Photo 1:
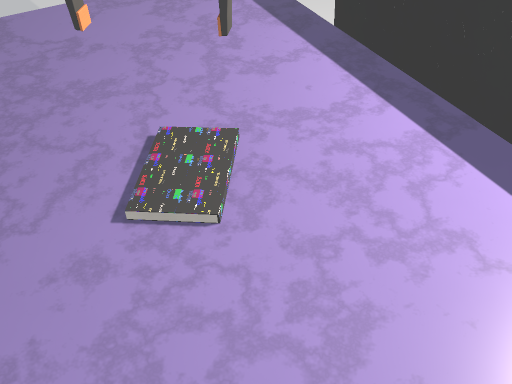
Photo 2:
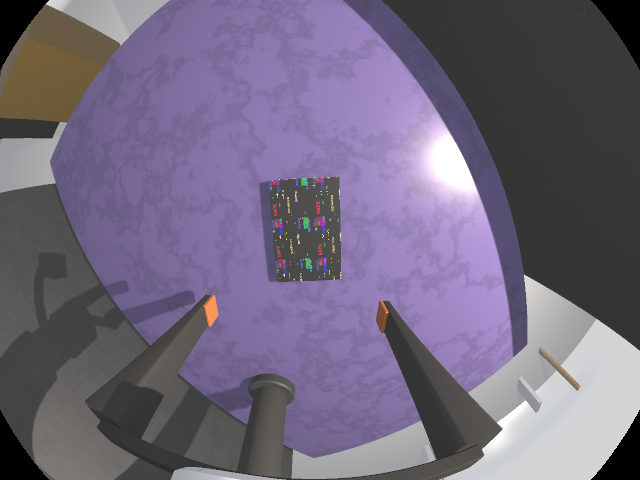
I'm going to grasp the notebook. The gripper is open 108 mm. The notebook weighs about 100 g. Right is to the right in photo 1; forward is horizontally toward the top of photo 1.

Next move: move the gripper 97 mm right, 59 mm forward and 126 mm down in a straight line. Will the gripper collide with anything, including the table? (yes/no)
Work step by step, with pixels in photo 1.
Path of the gripper's tip: (152, 29) to (279, 119)
Height above the table: 159 mm to 33 mm
Nothing is in the way.
Answer: no
